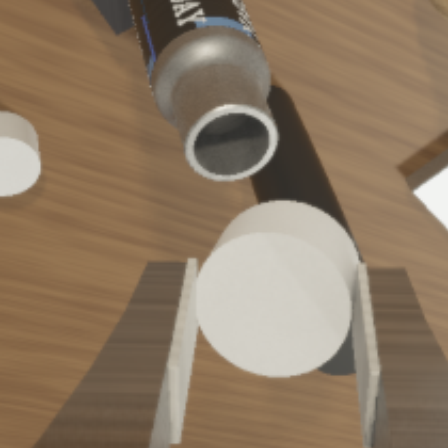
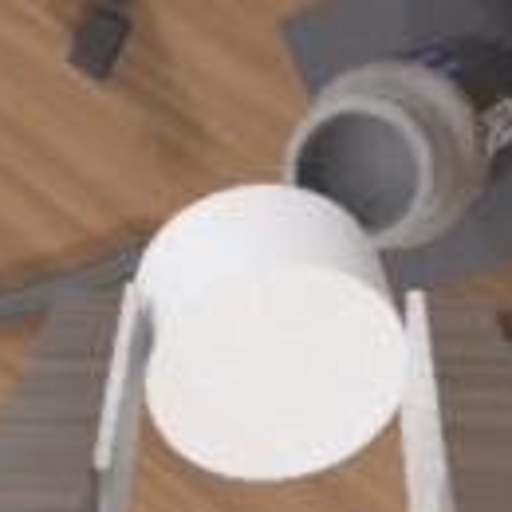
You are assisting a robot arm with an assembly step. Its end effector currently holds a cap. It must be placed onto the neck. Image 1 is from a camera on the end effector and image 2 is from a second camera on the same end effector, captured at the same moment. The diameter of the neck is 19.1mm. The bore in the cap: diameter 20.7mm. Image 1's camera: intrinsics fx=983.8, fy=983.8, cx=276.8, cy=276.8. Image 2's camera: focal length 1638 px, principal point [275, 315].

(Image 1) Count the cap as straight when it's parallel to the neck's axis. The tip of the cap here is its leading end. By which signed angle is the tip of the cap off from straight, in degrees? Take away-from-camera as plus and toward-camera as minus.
+28°
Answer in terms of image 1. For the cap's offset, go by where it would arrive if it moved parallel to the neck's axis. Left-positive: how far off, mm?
-2 mm
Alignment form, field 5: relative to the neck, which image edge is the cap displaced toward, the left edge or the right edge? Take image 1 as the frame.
Right edge
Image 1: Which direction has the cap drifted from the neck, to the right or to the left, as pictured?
It has drifted to the right.
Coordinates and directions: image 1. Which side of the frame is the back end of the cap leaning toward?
Left
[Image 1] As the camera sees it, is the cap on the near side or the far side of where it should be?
the near side
